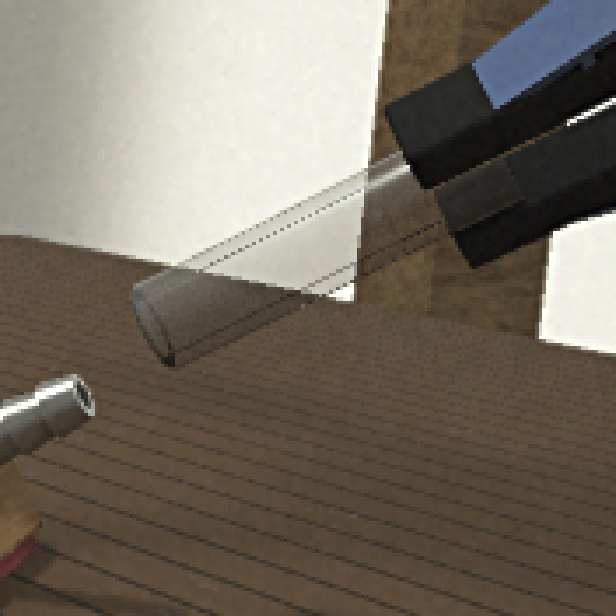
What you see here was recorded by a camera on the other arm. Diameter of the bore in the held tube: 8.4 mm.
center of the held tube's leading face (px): (153, 329)
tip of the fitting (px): (83, 395)
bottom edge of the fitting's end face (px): (93, 417)
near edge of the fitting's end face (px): (77, 398)
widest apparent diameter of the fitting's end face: 47 px
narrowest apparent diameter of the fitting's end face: 14 px
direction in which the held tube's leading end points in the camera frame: [-0.86, 0.45, 0.22]
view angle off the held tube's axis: 76 degrees
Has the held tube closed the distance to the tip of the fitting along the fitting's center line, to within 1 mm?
no
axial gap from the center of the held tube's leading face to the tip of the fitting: 11.8 mm
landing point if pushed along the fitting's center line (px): (76, 366)
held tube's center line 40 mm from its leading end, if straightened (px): (429, 194)
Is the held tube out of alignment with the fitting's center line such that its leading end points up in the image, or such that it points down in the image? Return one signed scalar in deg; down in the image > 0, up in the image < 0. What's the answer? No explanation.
1
